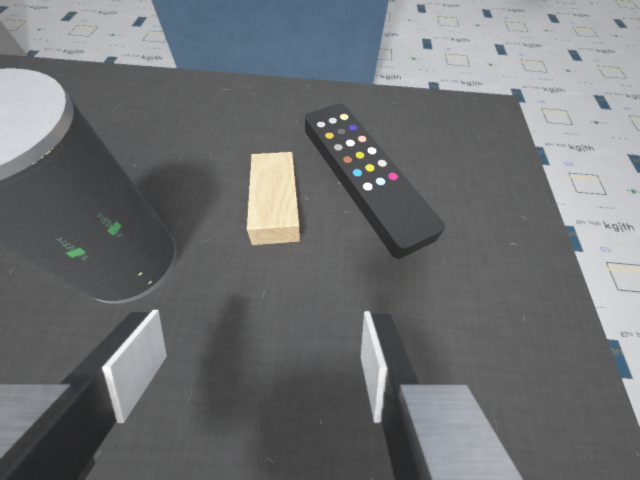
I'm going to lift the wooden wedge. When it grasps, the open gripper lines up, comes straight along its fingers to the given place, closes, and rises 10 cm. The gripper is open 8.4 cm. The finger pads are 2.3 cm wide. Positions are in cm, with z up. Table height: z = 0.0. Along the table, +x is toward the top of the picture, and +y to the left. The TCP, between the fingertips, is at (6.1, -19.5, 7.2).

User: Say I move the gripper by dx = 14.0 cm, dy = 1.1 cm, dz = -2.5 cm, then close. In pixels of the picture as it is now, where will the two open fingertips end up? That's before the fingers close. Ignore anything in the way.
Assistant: (211, 143) and (329, 146)

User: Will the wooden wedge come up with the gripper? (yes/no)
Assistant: no

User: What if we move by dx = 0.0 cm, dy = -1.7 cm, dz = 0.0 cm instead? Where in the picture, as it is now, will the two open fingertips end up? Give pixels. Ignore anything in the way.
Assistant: (204, 333) and (401, 334)

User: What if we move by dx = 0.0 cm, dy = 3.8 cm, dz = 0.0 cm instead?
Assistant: (71, 332) and (273, 333)

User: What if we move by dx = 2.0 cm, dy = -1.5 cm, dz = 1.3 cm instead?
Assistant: (198, 278) and (398, 280)

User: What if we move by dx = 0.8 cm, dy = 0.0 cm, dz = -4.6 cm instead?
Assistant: (200, 338) and (349, 339)
